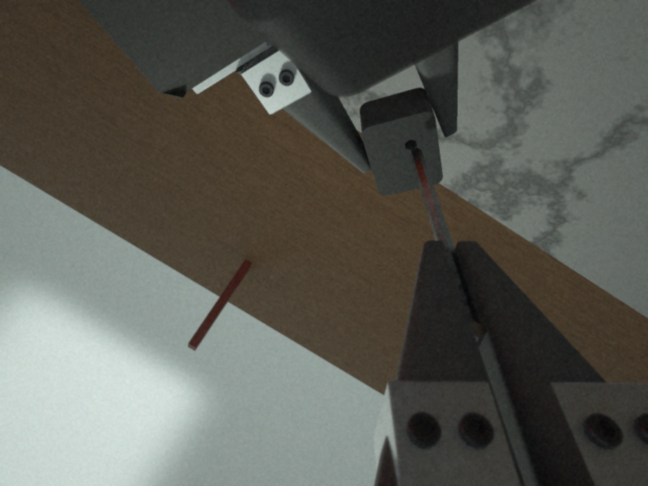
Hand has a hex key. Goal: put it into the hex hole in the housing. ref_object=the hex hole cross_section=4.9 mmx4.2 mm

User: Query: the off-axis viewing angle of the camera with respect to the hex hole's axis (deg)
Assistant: 38°
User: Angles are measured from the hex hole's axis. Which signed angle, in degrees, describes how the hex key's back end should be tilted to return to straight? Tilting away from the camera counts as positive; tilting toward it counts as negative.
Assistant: +6°
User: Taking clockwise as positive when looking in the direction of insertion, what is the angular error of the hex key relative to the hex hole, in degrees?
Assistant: 18°
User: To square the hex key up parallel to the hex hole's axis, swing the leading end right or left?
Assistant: right
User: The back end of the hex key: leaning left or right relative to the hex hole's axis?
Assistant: right
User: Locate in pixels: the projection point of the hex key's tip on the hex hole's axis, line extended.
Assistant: (412, 153)
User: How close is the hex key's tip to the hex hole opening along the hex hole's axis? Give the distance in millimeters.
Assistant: 4.8 mm
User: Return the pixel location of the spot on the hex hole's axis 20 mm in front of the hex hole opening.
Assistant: (419, 181)
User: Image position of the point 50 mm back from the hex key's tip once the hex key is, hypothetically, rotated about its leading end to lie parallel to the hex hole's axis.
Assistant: (441, 264)
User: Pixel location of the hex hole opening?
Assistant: (410, 144)
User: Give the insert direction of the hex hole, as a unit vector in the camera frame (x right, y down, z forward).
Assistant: [0.00, -0.76, 0.65]
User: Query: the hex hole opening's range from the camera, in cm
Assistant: 15.5 cm
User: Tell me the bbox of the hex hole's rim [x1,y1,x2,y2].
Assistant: [404, 139, 417, 150]
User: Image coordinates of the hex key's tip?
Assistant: (415, 152)
